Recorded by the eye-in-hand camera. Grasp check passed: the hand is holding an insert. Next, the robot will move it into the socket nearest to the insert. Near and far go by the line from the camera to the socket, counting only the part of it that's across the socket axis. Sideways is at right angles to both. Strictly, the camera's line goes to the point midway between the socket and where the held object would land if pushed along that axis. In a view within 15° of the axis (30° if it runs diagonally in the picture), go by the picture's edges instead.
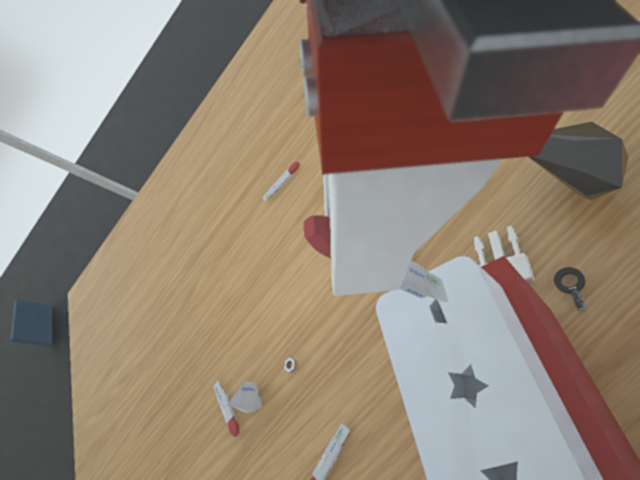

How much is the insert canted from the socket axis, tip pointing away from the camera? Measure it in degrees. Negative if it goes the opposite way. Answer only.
-7
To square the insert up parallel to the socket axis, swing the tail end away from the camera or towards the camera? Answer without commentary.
Towards
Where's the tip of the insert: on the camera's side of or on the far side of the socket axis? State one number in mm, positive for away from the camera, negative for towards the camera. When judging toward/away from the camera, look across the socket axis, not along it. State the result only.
-3
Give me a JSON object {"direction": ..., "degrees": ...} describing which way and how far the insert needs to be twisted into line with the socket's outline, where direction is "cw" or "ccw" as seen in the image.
{"direction": "ccw", "degrees": 5}
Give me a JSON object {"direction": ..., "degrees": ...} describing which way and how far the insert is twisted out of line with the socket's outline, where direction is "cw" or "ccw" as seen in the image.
{"direction": "cw", "degrees": 5}
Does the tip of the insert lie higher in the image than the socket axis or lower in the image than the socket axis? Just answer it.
Higher
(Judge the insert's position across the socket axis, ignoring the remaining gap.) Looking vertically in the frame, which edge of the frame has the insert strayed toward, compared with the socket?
The top edge
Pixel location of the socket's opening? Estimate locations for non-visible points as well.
(436, 312)
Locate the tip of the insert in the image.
(441, 292)
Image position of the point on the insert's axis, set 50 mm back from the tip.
(357, 251)
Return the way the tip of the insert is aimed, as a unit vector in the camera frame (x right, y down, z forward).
[0.72, 0.34, 0.61]
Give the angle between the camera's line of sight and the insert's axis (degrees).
34°
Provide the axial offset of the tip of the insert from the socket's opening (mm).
12 mm
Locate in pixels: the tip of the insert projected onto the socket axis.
(424, 305)
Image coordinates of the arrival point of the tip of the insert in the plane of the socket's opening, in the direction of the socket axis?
(452, 299)
